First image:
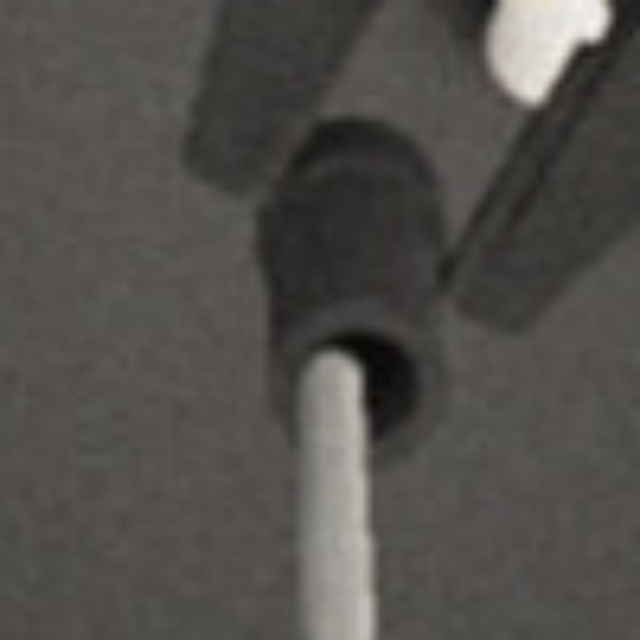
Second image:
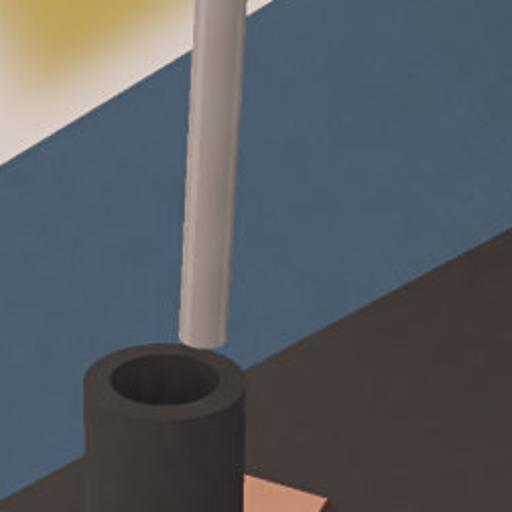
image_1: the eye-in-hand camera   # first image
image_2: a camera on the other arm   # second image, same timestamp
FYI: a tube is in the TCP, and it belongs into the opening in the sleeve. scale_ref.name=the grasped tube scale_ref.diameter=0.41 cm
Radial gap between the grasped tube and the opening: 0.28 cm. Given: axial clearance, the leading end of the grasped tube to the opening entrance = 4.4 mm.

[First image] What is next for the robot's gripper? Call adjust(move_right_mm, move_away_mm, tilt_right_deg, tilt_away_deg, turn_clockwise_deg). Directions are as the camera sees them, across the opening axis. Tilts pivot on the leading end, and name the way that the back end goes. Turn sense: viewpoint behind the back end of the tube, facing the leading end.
adjust(2.1, 2.7, 0, 4, 0)
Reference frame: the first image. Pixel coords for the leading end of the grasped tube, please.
(331, 378)
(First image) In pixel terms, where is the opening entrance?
(359, 386)
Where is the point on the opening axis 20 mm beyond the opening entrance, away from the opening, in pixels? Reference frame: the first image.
(365, 498)
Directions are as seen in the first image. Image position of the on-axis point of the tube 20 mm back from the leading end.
(333, 474)
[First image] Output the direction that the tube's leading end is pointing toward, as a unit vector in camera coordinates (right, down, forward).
[-0.03, -0.27, 0.96]
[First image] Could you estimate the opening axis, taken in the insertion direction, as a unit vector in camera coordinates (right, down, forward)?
[-0.03, -0.33, 0.94]
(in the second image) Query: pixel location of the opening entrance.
(164, 378)
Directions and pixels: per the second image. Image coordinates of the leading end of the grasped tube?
(202, 337)
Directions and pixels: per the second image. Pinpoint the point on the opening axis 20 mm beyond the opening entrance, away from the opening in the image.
(164, 155)
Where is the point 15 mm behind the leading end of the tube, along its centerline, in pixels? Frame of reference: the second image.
(211, 168)
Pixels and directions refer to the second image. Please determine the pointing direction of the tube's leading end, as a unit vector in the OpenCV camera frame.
[-0.04, 0.96, 0.26]
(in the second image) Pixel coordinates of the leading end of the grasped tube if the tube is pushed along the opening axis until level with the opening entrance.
(202, 385)
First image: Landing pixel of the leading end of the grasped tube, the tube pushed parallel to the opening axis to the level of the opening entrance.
(330, 355)
